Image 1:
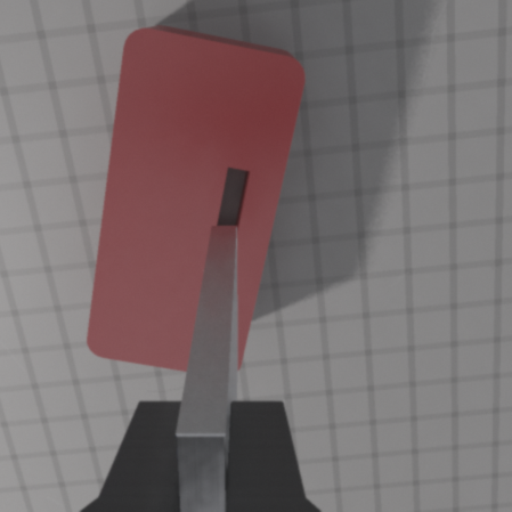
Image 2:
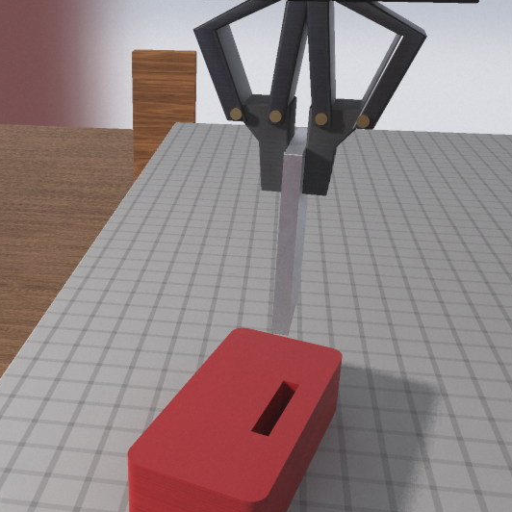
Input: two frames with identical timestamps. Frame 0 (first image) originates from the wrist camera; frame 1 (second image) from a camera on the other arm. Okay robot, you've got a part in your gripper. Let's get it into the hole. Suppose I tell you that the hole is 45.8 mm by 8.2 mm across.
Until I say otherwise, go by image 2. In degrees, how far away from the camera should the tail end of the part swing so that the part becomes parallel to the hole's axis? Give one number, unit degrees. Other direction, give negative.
0.0

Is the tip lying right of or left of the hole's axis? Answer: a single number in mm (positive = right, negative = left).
1.2

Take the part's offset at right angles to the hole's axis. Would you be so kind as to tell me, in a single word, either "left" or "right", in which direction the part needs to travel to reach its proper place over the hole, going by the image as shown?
left

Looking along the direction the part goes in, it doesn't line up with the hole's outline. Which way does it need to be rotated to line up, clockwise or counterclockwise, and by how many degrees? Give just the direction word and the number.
clockwise 11.1

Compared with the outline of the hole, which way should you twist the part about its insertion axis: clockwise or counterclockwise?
Twist it clockwise.

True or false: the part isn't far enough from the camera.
True

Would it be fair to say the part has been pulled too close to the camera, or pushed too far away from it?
pulled
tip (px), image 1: (225, 298)
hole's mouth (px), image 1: (227, 227)
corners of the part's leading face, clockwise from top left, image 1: (211, 225), (237, 225), (237, 366), (214, 366)
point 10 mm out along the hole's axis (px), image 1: (226, 237)
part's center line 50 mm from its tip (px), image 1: (214, 429)
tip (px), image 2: (286, 310)
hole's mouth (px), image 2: (276, 406)
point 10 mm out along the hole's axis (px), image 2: (277, 388)
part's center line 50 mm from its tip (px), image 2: (294, 202)
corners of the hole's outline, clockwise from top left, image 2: (283, 380), (299, 384), (268, 436), (250, 431)
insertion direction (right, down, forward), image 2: [0.00, 0.91, 0.41]
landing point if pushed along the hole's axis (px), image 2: (278, 407)
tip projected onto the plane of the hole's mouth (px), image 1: (231, 228)
